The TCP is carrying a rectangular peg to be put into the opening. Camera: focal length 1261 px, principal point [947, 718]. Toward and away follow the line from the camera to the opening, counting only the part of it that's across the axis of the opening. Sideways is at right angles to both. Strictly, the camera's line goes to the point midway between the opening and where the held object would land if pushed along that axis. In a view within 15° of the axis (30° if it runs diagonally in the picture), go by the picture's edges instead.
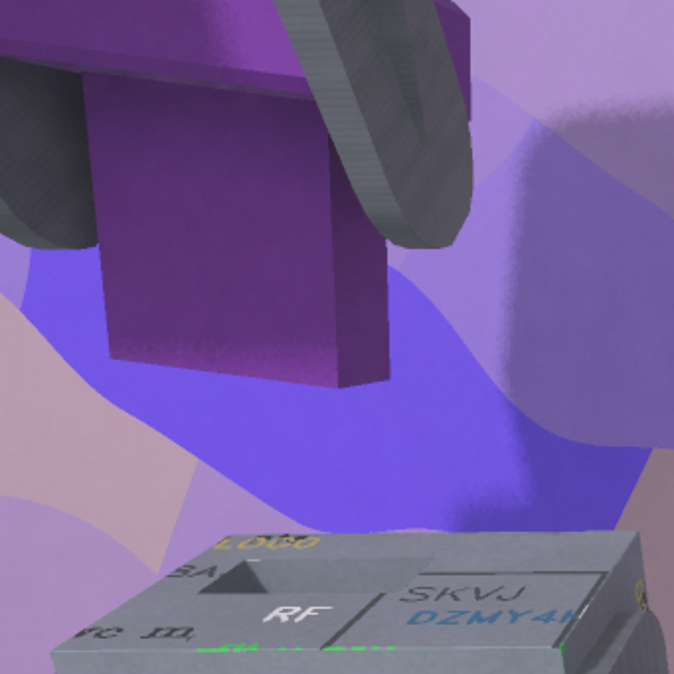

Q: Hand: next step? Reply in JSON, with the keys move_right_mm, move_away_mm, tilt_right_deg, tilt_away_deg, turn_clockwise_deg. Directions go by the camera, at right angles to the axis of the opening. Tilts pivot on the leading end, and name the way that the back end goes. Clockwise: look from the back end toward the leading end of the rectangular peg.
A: {"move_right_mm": 0.9, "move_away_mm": 6.6, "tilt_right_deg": -10, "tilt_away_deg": -3, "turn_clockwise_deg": -3}

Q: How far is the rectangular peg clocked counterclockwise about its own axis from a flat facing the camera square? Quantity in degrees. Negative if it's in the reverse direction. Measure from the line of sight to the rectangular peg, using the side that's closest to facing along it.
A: -30

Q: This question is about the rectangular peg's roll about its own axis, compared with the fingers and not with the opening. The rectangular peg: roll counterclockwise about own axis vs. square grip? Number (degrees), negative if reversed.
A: 0
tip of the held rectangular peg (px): [255, 369]
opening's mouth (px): [319, 575]
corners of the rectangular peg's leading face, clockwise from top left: [109, 358], [179, 352], [390, 379], [338, 388]
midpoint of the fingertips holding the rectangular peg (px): [267, 229]
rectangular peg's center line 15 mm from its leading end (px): [244, 187]
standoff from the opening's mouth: 21.7 mm
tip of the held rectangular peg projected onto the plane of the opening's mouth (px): [314, 598]
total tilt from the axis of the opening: 11 deg
